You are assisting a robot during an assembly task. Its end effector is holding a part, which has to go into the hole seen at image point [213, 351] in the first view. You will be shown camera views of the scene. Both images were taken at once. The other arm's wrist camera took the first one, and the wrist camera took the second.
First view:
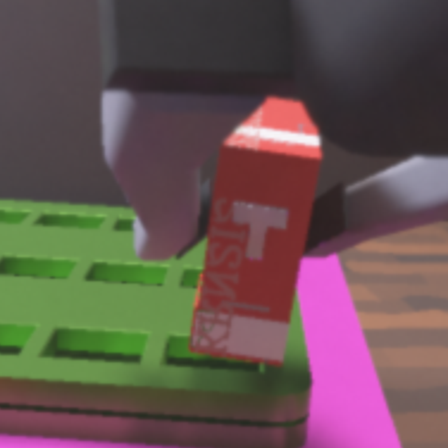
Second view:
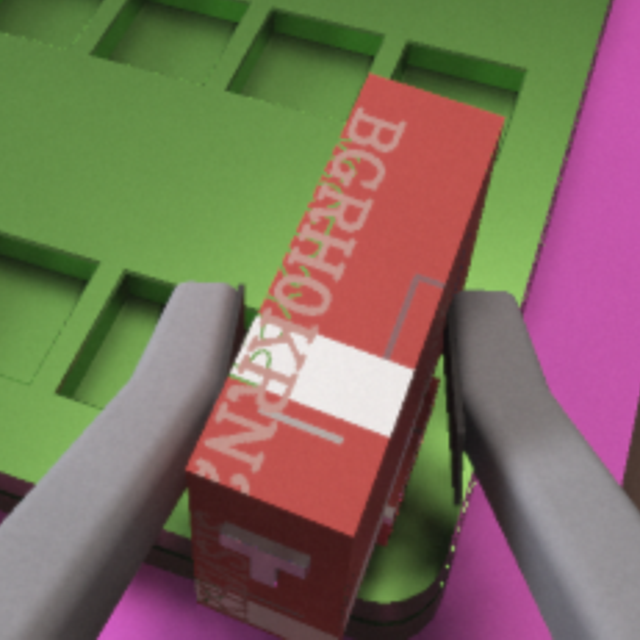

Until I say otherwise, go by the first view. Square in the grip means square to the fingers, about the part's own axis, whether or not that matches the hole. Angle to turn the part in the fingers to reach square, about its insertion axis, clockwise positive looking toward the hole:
-19°
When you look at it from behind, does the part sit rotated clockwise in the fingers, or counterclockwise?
clockwise
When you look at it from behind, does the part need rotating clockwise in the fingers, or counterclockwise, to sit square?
counterclockwise
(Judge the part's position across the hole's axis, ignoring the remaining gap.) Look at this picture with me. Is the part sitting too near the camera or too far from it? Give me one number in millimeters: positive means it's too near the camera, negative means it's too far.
+9.1 mm
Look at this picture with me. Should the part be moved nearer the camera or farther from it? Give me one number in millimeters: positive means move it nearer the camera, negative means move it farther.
-9.1 mm
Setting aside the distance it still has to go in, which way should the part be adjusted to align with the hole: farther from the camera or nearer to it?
Farther
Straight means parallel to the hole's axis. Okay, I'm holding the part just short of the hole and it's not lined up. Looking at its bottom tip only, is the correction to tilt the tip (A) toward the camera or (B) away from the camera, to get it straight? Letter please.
A
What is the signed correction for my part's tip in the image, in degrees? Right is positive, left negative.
5°
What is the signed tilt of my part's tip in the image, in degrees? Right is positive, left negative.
-5°
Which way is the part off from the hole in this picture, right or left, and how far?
Right, 4.7 mm
